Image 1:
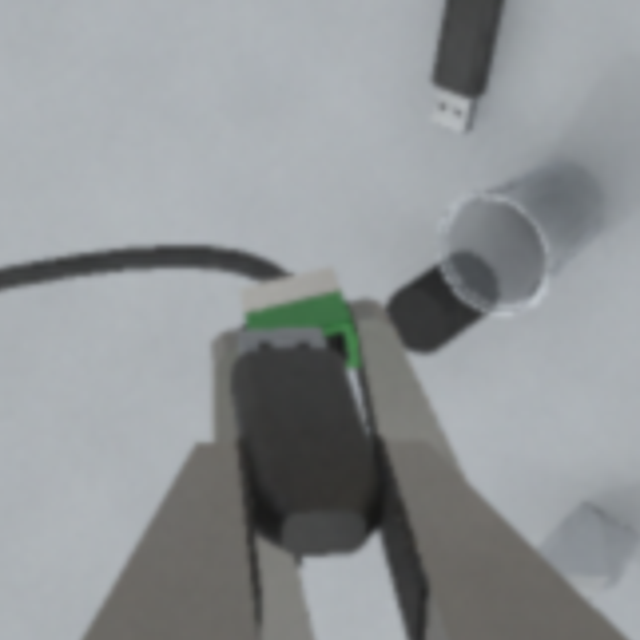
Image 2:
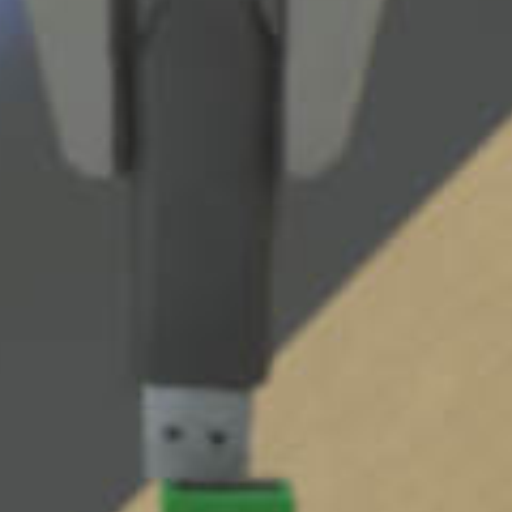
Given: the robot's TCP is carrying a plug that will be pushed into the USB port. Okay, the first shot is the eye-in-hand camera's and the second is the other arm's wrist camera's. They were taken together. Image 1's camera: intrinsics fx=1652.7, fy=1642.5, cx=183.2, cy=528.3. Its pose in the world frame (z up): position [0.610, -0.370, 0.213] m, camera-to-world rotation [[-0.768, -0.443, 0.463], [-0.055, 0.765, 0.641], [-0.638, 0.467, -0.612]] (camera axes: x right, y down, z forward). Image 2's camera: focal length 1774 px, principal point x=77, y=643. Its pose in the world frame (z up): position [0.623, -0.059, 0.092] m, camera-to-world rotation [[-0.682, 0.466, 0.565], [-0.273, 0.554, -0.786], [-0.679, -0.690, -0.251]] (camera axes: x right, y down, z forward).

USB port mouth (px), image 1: x=306, y=355
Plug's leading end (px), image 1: x=279, y=342
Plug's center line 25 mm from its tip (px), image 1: x=298, y=422
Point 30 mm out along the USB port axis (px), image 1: x=330, y=441
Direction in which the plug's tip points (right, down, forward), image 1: [-0.05, -0.52, 0.85]
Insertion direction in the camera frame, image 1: [-0.04, -0.47, 0.88]
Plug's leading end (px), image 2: x=197, y=475
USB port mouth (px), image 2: x=227, y=486
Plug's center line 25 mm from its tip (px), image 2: x=202, y=264
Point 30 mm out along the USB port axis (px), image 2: x=236, y=223
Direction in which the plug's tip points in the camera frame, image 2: [0.01, 0.90, 0.44]
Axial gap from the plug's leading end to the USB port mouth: 0 mm
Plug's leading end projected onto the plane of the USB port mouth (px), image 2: x=197, y=478
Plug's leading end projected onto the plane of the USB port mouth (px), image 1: x=279, y=341
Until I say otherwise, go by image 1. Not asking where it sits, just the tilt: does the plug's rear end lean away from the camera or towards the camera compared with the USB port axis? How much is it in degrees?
4° away
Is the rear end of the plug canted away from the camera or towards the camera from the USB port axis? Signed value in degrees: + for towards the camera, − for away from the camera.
-4
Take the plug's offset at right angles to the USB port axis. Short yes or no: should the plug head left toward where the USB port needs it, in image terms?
No
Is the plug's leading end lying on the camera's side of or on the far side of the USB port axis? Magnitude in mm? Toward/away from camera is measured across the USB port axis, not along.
3 mm to the camera's side
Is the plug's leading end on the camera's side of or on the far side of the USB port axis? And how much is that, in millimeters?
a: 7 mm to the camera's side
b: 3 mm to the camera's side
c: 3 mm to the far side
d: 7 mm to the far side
b
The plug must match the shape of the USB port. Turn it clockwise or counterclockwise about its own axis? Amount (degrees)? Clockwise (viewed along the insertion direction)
13° counterclockwise
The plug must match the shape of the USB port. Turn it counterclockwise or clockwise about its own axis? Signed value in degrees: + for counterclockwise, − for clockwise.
13
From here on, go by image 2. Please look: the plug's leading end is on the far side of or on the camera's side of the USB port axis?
Far side
